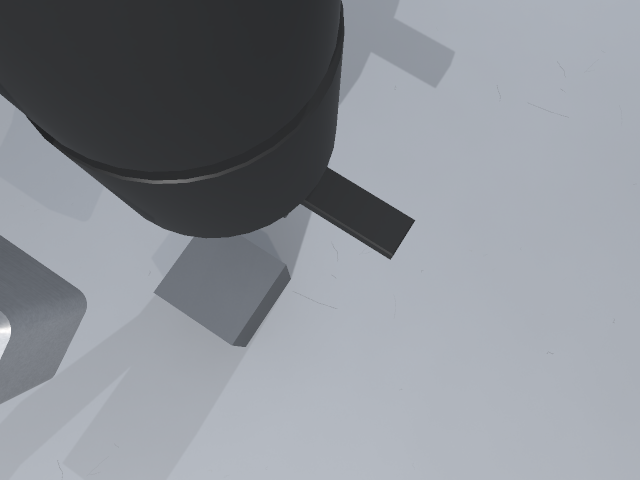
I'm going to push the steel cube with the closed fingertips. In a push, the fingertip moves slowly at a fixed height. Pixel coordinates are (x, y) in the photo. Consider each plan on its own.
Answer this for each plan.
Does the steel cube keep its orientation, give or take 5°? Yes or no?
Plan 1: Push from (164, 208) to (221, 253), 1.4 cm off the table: No
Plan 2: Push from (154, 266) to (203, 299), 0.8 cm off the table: No
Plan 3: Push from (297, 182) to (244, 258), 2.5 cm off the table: Yes
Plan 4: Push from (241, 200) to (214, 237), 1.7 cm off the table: No
